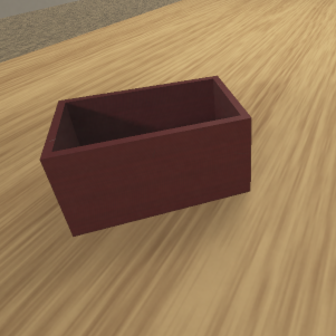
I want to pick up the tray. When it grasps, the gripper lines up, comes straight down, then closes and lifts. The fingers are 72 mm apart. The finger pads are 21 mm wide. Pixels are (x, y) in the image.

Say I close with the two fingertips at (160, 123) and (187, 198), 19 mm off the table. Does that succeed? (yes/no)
yes
